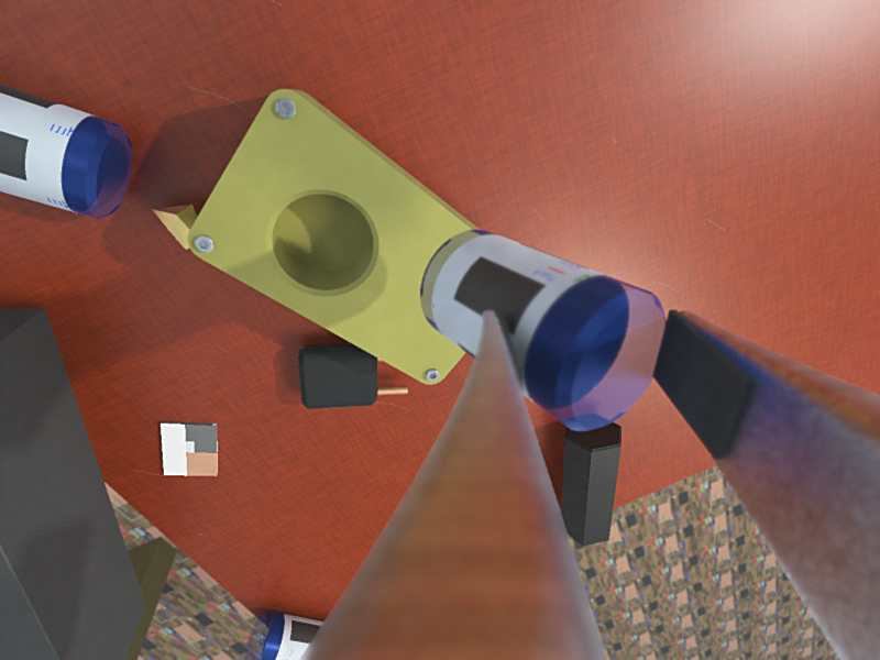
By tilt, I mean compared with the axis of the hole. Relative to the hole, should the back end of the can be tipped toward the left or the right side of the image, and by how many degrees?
Toward the left side, 21 degrees
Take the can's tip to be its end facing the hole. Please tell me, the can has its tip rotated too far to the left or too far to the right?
Too far to the left.
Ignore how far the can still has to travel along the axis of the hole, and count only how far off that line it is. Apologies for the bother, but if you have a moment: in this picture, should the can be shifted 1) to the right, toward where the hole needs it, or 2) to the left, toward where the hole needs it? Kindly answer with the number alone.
2
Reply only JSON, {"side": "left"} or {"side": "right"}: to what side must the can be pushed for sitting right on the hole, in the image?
{"side": "left"}
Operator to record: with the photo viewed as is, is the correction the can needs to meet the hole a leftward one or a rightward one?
Leftward
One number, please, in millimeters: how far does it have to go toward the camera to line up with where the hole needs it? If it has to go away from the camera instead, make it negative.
+10.3 mm
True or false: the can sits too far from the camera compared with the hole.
True
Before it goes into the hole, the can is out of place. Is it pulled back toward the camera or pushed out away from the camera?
Pushed out
